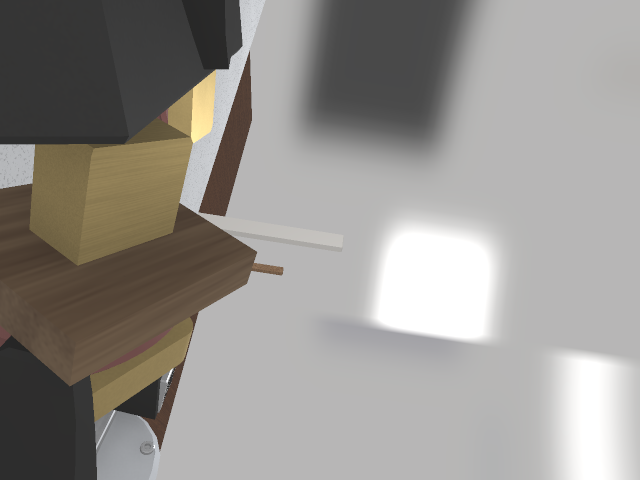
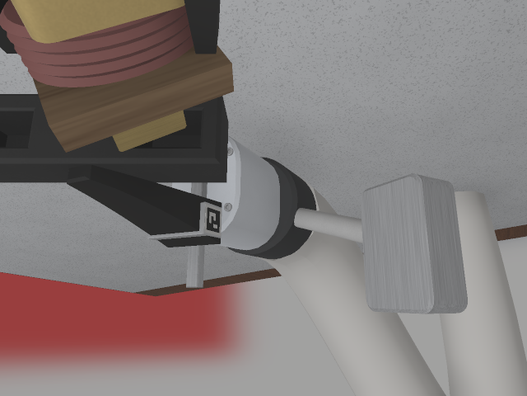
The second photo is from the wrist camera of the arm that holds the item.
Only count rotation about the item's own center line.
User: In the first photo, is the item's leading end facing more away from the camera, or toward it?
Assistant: Toward
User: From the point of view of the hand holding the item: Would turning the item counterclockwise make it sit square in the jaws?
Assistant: No
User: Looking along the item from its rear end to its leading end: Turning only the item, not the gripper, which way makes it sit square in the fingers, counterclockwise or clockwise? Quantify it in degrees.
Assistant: Clockwise, 29°
